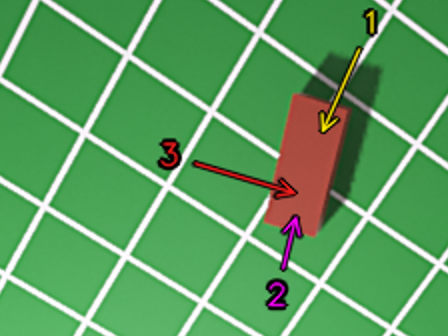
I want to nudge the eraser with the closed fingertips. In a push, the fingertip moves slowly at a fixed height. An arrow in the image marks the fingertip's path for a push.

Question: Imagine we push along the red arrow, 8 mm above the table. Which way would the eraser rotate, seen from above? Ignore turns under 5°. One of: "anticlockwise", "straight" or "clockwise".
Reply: anticlockwise
